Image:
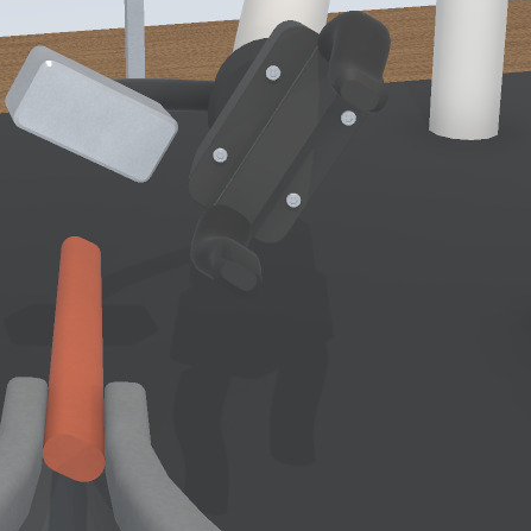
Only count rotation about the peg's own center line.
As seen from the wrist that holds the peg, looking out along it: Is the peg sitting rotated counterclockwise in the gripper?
No

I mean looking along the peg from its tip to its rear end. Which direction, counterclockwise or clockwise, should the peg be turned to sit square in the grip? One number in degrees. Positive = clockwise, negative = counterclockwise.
23.5

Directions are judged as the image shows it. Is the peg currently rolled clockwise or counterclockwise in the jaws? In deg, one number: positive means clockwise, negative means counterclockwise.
23.5

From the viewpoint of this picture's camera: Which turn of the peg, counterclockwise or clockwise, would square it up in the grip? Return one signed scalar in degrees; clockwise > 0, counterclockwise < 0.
-23.5
